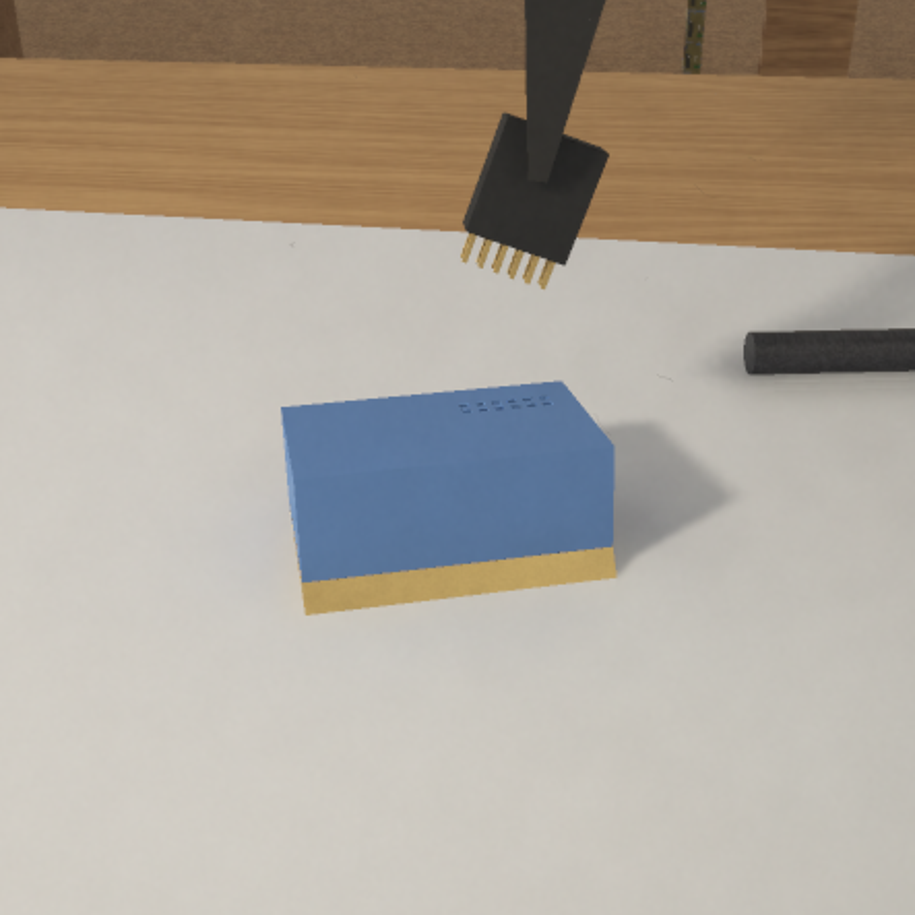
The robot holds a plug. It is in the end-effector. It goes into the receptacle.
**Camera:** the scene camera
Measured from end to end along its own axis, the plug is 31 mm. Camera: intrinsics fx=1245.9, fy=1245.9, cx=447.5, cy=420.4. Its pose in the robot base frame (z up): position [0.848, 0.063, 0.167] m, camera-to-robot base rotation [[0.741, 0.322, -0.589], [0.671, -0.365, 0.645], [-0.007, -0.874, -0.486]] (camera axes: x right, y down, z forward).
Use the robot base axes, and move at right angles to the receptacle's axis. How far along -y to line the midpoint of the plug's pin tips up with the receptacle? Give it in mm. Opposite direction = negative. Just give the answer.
3.3
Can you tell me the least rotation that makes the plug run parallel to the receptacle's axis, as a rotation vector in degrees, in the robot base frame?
[16, -14, 3]
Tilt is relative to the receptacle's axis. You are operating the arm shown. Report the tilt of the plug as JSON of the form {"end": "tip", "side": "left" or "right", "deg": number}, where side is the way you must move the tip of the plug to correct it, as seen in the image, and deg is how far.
{"end": "tip", "side": "right", "deg": 22}
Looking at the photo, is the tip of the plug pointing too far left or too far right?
It's pointing too far left.
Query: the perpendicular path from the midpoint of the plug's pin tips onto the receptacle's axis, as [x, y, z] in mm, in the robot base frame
[3.2, -3.3, 0.6]
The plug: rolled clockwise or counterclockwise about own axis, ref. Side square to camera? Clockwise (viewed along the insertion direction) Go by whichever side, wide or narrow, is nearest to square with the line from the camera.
counterclockwise
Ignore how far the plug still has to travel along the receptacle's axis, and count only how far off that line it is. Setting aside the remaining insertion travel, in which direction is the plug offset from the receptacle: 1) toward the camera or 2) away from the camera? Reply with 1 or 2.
2
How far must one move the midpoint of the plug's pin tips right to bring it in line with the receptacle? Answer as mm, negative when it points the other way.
0.3
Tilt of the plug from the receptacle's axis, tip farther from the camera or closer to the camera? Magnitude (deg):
closer, 3°
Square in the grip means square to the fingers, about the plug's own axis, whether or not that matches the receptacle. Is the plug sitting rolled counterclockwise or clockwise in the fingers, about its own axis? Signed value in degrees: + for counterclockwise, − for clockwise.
7
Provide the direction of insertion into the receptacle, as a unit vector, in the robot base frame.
[0.10, -0.08, -0.99]
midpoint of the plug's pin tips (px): (502, 273)
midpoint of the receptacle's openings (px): (506, 404)
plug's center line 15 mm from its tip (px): (528, 205)
